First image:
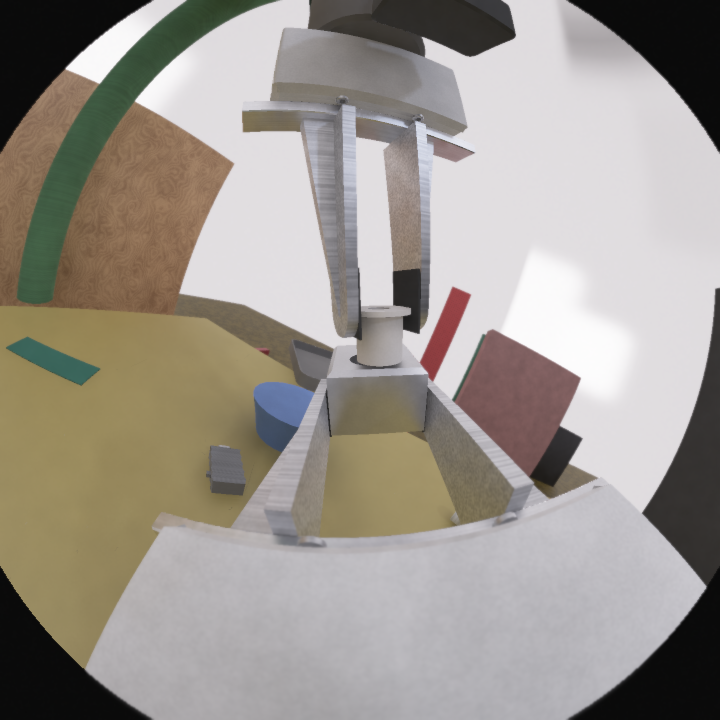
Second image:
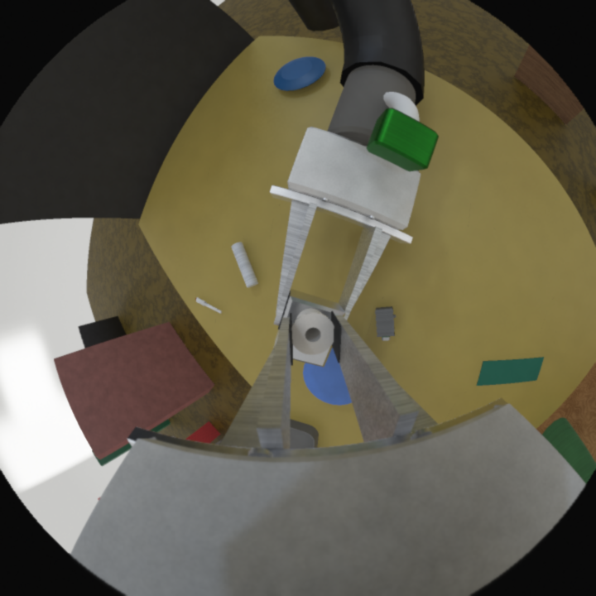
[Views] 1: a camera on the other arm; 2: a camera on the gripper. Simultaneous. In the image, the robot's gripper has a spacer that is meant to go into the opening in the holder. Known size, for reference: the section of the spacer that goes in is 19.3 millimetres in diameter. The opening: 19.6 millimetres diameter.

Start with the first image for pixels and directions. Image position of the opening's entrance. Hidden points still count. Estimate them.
[371, 358]
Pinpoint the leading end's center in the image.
[379, 359]
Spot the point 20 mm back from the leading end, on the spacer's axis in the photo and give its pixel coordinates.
[379, 312]
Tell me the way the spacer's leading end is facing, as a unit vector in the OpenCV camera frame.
[0.03, 0.96, 0.29]
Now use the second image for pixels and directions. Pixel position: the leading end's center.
[310, 322]
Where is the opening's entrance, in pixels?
[313, 327]
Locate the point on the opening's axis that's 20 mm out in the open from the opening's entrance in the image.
[315, 339]
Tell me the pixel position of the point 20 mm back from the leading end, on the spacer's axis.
[312, 333]
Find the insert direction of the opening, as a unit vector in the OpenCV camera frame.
[-0.02, -0.23, 0.97]
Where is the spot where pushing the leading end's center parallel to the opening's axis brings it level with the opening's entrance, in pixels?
[310, 321]
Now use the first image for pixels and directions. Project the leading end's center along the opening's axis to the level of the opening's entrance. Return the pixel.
[379, 360]
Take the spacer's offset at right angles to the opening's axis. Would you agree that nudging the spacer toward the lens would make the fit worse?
Yes
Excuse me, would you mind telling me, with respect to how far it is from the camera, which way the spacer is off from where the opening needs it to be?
Too near the camera
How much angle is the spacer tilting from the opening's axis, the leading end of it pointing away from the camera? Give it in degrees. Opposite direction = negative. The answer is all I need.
0
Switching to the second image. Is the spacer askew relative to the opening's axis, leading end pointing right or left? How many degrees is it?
0 degrees
